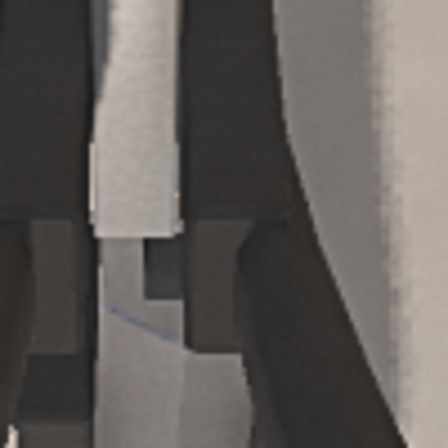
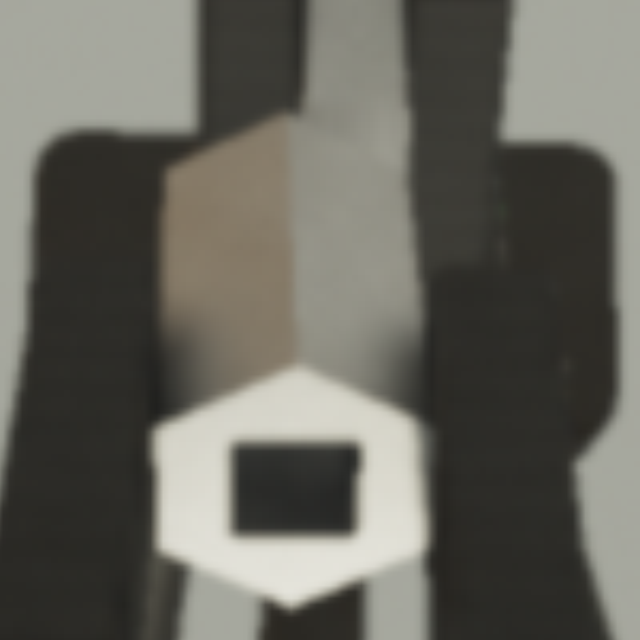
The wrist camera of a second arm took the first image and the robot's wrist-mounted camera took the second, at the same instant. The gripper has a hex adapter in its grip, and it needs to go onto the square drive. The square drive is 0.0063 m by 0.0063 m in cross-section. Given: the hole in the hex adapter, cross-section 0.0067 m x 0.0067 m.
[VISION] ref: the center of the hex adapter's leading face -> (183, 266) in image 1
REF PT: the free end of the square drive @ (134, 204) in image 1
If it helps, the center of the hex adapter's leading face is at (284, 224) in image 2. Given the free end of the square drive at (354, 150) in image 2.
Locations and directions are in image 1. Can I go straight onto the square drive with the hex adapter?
No. Swing the hex adapter's rear end 2° to the right, pivoting on its leading end. Move the hex adapter 4 mm to the left. Then push it straight on.

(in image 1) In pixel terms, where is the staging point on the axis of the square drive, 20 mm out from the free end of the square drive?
(134, 354)

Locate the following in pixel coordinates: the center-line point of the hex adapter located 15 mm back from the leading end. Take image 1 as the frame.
(173, 374)

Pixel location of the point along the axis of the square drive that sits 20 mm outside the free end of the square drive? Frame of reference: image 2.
(355, 357)

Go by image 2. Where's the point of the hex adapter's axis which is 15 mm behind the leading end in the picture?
(290, 389)

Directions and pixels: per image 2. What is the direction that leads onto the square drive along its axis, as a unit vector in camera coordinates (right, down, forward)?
[0.01, -0.58, 0.81]

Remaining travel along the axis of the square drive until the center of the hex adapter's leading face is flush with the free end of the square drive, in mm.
8 mm

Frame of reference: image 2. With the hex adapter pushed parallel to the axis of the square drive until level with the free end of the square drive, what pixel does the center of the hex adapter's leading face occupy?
(287, 151)

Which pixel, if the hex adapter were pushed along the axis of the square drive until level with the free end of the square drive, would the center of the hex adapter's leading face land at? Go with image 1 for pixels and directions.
(185, 206)

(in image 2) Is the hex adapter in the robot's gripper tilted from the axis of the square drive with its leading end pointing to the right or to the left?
Left

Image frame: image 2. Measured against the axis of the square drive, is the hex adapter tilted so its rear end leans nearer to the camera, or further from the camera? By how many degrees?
0°
